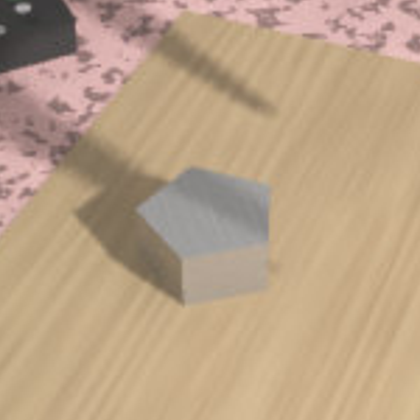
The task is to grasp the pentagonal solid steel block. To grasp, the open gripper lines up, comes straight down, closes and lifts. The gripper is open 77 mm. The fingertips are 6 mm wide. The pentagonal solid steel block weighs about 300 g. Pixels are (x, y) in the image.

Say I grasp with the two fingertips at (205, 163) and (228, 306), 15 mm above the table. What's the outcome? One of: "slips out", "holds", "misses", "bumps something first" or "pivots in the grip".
holds
